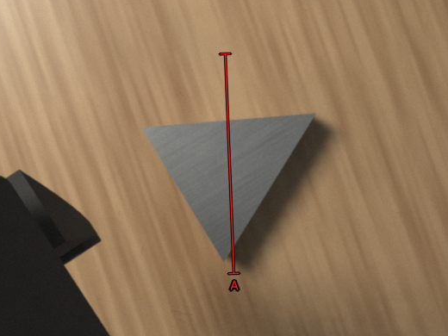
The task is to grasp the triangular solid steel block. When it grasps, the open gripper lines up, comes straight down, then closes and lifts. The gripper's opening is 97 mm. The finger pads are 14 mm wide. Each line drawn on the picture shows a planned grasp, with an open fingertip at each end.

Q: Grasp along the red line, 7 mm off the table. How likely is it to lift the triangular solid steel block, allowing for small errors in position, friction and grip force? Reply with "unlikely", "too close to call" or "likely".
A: likely
